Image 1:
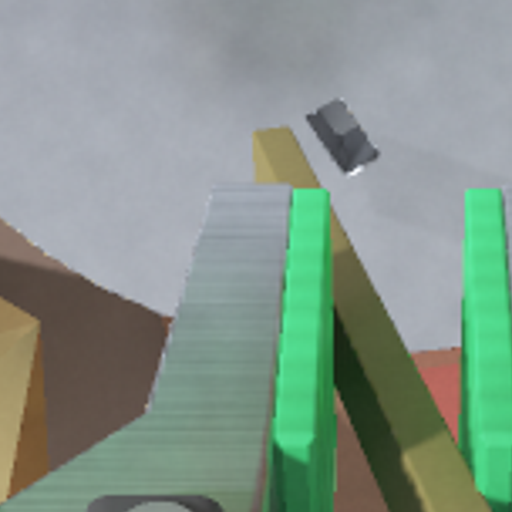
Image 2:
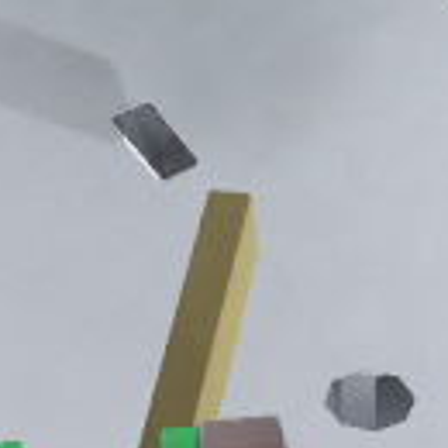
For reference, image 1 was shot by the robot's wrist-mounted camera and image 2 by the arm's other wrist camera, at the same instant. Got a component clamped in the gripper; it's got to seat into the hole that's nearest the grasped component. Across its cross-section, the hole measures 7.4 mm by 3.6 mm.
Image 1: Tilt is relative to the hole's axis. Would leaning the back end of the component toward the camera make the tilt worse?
Yes

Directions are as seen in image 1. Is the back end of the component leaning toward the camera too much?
Yes

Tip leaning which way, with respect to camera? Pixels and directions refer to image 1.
Away from the camera.

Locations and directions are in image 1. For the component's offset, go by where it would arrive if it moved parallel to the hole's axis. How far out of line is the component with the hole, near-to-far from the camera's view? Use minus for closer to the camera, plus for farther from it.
-3 mm

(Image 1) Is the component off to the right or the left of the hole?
It's off to the left.

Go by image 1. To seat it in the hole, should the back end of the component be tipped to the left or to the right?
left

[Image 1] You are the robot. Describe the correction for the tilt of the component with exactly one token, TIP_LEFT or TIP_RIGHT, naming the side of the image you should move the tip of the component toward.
TIP_RIGHT

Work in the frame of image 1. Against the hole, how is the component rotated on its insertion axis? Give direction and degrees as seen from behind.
Clockwise 29°

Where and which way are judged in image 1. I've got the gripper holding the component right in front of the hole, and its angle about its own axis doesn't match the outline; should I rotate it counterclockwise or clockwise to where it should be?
Rotate it 29° counterclockwise.

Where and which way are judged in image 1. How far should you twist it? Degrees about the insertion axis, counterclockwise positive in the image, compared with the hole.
+29
